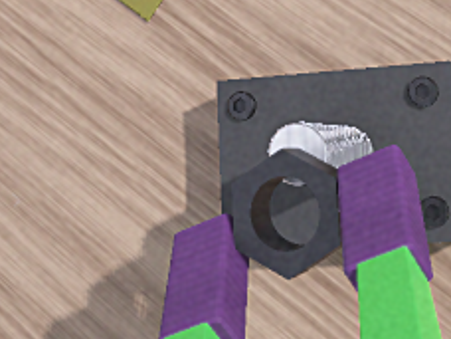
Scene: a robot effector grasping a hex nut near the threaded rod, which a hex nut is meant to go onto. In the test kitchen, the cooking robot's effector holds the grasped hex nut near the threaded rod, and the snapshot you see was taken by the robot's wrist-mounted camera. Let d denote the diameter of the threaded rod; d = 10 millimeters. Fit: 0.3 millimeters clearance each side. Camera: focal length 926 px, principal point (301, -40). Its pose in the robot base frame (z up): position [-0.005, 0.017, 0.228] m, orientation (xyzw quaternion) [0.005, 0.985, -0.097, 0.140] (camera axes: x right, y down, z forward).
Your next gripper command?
Move the hex nut 8.3 mm up in the image. Then slide it straight on.

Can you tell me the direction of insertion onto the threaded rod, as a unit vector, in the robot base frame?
[0.00, 0.00, -1.00]

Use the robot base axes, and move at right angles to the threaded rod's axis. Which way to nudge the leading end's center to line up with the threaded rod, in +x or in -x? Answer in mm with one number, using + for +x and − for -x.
1.5

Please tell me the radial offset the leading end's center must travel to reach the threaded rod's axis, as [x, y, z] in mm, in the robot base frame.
[1.5, -8.2, 0.0]

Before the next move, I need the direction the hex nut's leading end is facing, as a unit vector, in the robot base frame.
[-0.02, -0.02, -1.00]

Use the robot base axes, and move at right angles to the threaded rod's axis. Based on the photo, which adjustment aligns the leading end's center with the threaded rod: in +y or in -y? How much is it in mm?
-y, 8.2 mm

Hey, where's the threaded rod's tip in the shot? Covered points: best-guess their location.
(297, 153)

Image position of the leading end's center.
(302, 208)

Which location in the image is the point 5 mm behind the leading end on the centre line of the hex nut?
(292, 211)

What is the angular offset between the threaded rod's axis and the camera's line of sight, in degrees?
16°

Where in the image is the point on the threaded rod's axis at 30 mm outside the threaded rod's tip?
(230, 155)

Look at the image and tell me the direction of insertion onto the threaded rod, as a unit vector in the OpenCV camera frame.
[0.28, 0.19, 0.94]

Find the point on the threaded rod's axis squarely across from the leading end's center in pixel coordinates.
(293, 154)

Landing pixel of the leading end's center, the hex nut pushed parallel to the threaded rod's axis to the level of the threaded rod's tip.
(305, 208)
